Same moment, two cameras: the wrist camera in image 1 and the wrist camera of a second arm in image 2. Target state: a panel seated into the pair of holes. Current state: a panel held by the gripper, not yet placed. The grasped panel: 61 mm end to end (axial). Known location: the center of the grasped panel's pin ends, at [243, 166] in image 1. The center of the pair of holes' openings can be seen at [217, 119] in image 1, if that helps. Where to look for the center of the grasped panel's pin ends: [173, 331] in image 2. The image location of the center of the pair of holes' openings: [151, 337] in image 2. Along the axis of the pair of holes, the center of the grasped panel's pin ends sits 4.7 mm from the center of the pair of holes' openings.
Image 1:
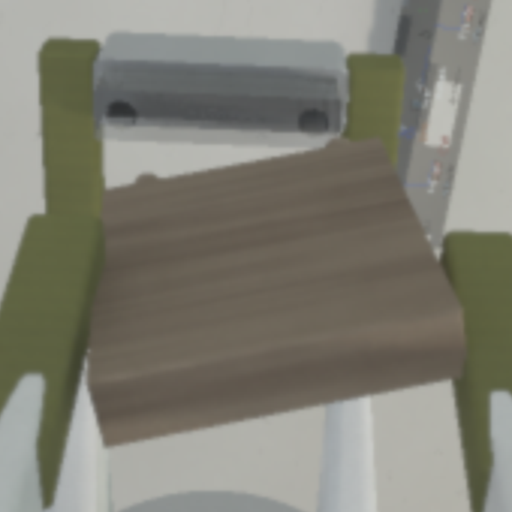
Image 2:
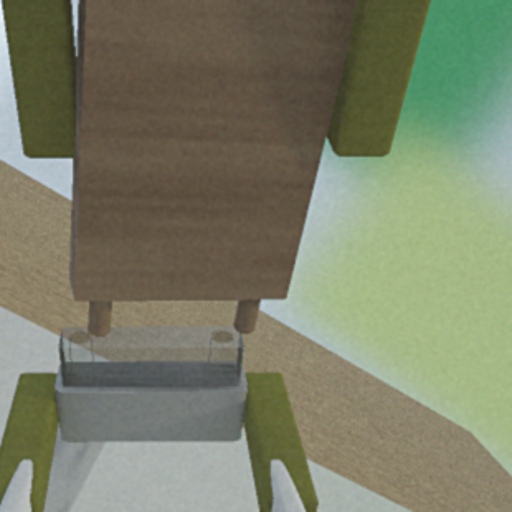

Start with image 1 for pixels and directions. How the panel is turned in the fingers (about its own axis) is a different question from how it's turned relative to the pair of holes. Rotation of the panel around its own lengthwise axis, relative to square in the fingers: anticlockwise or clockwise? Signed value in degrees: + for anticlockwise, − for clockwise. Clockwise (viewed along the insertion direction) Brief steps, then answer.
Across its leading end, its midline runs from [134, 186] to [351, 145]
Square in the fingers, that would run from [131, 166] to [352, 166]
So it's rolled about 12° anticlockwise
Answer: 12

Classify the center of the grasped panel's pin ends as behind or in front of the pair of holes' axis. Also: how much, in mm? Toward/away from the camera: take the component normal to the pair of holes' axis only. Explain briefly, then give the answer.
Image 1: leading end at [243, 166], pair of holes at [217, 119]
Image 2: leading end at [173, 331], pair of holes at [151, 337]
Let g be the gap along the axis, d the offset away from image 1's camera, and s the offset to the right in image 1
s ≈ 4.7 mm
In image 1 it looks 6.4 mm out along the axis: 0.37 g + 0.93 d - 0.03 s = 6.4
In image 2 it looks 1.1 mm out along the axis: 0.85 g - 0.53 d - 0.04 s = 1.1
Solving: g = 4.7 mm, d = 5.2 mm
Answer: behind, 5.2 mm

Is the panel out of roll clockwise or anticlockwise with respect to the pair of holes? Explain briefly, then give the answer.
Across its leading end, its midline runs from [134, 186] to [351, 145]
Matched to the pair of holes, that would run from [131, 166] to [352, 166]
So it's rolled about 12° anticlockwise
Answer: anticlockwise

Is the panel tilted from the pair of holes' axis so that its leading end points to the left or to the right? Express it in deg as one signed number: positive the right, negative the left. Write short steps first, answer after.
Leading end at [243, 166]
50 mm back along its center line: [272, 329]
If it were straight, that would be at [228, 341]
The difference has a component of 42.5 px to the right
At about 8.7 px/mm, that's 42.5 / 8.7 = 4.9 mm
Its rear end leans asin(4.9 / 50) = 6° that way, so its leading end points to the left
Answer: -6

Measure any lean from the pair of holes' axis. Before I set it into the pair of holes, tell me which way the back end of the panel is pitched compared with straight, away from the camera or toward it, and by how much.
Toward the camera by 2°

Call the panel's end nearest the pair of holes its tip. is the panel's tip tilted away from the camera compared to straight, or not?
yes

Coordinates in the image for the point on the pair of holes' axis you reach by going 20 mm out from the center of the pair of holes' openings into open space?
[209, 172]

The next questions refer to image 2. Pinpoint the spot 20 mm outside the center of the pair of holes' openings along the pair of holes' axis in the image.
[151, 247]

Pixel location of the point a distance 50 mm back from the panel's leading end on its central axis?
[212, 47]

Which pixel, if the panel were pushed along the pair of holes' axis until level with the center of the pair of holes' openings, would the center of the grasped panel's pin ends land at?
[172, 351]

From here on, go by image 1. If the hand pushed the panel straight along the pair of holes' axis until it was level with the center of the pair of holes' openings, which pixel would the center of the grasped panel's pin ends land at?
[244, 154]

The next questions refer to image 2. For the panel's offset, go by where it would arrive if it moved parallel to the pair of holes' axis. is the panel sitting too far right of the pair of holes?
yes
